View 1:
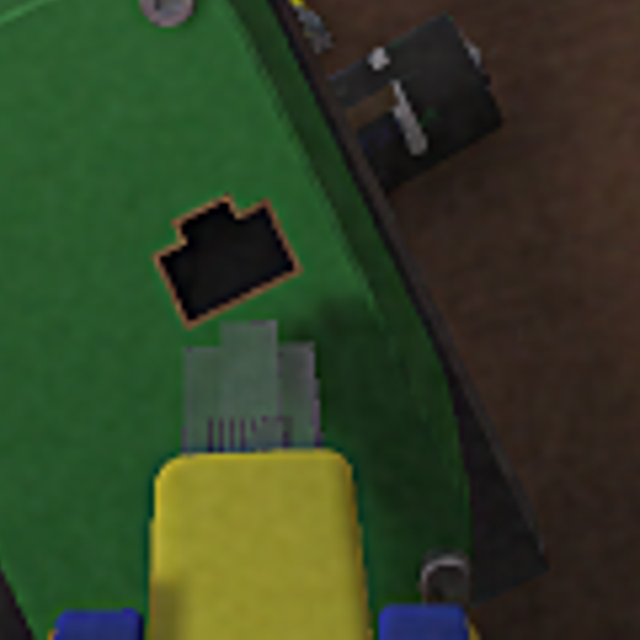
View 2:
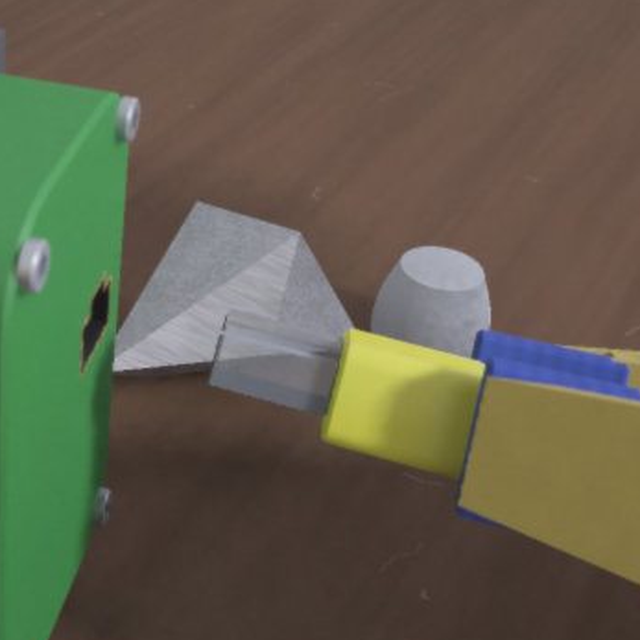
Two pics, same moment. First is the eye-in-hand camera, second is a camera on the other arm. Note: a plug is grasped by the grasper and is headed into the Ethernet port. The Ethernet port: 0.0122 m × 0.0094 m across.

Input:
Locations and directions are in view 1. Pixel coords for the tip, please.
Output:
(248, 378)

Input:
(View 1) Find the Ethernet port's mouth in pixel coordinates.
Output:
(227, 263)

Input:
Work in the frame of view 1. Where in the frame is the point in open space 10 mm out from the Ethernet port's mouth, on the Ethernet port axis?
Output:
(223, 330)

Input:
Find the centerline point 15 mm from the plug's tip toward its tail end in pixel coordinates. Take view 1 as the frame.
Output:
(253, 525)

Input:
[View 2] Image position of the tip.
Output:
(217, 351)

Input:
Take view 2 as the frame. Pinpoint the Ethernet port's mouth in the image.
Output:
(95, 325)

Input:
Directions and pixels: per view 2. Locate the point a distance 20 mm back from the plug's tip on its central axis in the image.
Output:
(373, 392)

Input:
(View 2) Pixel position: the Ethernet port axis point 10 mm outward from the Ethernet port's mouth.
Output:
(169, 341)

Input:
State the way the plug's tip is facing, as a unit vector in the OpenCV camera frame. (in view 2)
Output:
[-0.94, -0.24, 0.23]

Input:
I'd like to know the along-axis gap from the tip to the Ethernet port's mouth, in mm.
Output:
16.0

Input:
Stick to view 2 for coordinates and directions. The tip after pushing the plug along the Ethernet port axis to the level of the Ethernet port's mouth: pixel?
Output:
(99, 325)

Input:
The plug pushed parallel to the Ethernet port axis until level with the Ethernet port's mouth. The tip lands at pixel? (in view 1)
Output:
(251, 266)

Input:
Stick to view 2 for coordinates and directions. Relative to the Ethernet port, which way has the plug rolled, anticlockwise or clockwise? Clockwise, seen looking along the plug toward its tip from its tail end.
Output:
Clockwise

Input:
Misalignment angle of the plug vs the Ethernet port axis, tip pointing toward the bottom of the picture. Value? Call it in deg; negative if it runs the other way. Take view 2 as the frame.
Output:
-2.7

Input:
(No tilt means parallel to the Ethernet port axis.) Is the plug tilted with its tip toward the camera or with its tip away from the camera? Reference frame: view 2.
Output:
It's tilted 3.2° with its tip toward the camera.

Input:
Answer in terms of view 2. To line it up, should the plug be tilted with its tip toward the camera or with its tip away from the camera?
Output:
Tilt it 3.2° with its tip away from the camera.

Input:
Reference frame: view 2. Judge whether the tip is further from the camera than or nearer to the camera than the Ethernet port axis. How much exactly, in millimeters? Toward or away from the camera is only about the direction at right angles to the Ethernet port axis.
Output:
2.5 mm further

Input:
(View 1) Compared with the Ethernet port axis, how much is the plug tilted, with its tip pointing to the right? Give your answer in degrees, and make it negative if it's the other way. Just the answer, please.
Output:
-2.7

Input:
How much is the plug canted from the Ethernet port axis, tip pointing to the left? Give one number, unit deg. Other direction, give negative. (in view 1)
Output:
2.7
